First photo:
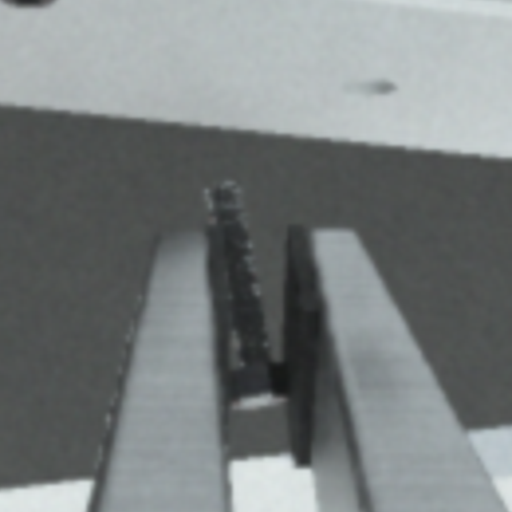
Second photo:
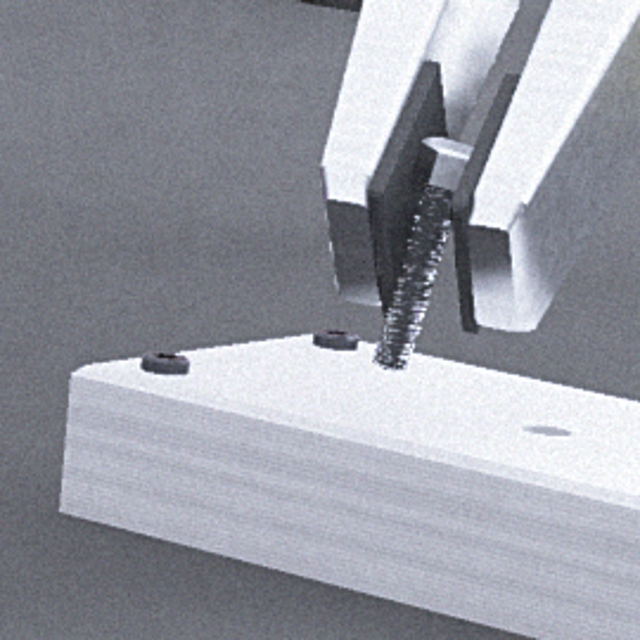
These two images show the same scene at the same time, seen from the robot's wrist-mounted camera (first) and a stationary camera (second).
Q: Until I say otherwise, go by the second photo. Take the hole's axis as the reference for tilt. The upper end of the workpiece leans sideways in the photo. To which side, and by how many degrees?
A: Right, 11°
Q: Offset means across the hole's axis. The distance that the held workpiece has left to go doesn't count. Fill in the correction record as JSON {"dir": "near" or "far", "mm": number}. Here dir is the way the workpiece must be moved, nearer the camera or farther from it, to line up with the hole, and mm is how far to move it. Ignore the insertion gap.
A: {"dir": "far", "mm": 8.3}
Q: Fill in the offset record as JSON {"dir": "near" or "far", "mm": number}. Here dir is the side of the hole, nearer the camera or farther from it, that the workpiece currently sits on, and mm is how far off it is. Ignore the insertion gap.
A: {"dir": "near", "mm": 8.3}
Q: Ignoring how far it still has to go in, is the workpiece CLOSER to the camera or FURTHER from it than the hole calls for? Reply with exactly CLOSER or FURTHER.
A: CLOSER
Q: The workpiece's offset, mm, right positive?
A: -13.1 mm
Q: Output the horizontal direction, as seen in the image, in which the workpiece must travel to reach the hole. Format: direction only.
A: right
